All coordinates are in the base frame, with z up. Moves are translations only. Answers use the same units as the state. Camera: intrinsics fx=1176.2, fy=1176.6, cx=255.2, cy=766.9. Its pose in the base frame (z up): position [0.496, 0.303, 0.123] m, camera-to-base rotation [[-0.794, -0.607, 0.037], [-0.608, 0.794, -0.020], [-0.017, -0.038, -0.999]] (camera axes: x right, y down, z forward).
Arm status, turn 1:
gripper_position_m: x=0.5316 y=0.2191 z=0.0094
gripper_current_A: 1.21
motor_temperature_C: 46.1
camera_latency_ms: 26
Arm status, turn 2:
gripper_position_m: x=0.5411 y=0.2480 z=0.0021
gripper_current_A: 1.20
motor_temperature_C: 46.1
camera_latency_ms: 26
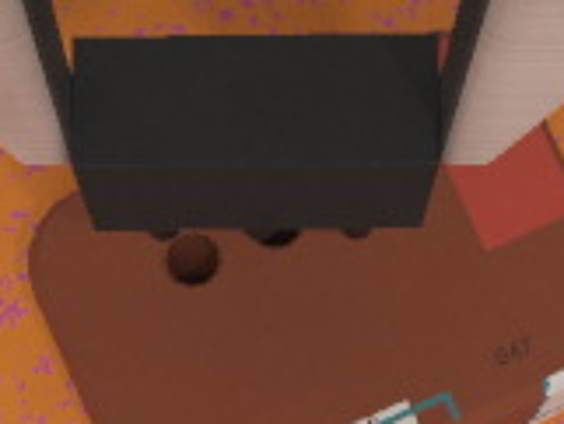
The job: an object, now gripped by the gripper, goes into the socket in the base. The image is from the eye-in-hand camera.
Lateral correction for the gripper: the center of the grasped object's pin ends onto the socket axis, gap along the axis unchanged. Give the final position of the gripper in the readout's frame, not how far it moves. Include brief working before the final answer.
Now at x=0.5411 y=0.2480 z=0.0021
Move by x=0.0010 y=-0.0046 z=0.0000
x: 0.5411 + 0.0010 = 0.5421
y: 0.2480 - 0.0046 = 0.2434
z: 0.0021 + 0.0000 = 0.0021
Answer: x=0.5421 y=0.2434 z=0.0021

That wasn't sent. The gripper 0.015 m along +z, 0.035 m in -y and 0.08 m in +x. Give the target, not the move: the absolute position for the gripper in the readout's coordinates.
x=0.6211 y=0.2130 z=0.0171

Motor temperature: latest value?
46.1 C

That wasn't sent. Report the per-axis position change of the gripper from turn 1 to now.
x=0.0095 y=0.0289 z=-0.0073
